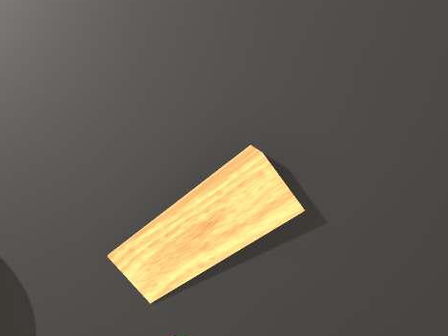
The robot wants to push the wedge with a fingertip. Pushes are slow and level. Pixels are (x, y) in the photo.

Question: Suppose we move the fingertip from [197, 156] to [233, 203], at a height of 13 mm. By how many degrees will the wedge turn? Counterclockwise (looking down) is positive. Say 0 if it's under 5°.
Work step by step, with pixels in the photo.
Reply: In the photo, it goes mostly down.
The center of mass is at [218, 217].
The push's line passes right of the center of mass.
Pushing down, right of the center of mass, turns it clockwise.
Answer: -19
